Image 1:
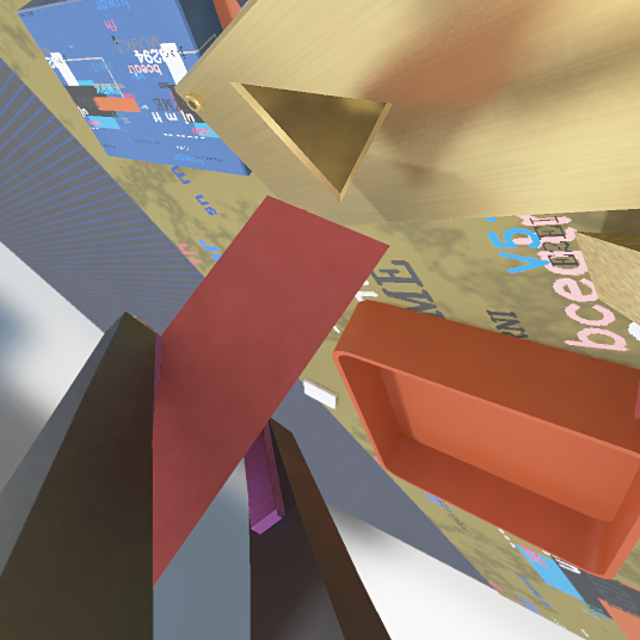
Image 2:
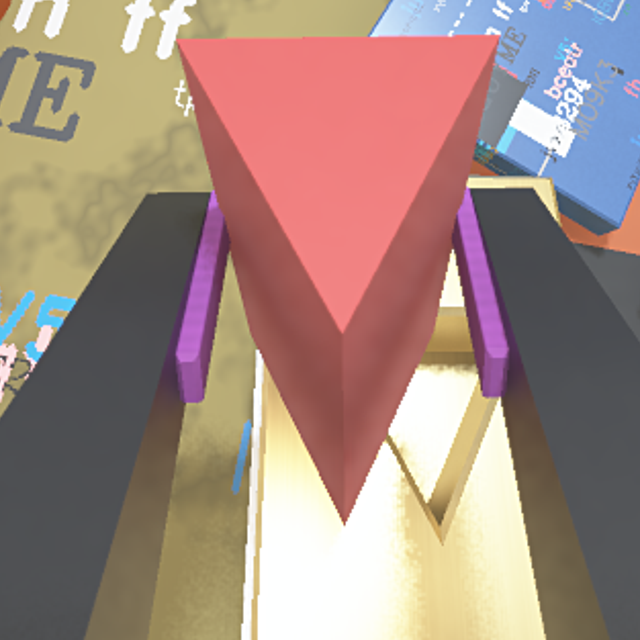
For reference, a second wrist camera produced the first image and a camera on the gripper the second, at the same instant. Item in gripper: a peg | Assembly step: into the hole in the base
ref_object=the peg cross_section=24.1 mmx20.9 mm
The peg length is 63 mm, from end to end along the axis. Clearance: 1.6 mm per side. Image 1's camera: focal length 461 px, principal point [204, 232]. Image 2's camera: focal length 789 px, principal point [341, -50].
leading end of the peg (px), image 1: [335, 239]
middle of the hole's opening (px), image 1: [314, 134]
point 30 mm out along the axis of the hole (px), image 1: [208, 262]
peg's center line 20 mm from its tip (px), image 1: [265, 335]
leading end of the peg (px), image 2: [343, 391]
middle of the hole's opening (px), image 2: [430, 378]
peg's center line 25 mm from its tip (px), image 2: [342, 319]
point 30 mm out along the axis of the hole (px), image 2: [472, 323]
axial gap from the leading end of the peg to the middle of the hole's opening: 12.9 mm
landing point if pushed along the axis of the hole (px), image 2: [336, 409]
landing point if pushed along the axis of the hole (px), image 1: [376, 184]
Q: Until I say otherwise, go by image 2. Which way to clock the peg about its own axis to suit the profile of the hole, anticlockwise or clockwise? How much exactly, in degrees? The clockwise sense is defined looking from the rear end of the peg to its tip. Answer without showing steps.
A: 0 deg
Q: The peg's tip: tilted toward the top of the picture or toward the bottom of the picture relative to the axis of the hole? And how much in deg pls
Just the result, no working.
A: 5 deg down
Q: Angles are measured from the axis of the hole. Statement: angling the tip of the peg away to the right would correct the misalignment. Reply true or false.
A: false
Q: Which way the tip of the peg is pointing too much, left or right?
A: It points too much to the right.
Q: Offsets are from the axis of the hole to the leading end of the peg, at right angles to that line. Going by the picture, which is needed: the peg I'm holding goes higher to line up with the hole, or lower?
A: higher
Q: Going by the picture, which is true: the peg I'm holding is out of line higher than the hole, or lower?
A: lower
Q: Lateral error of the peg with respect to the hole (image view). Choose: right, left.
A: Left
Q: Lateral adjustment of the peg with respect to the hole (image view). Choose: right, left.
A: Right
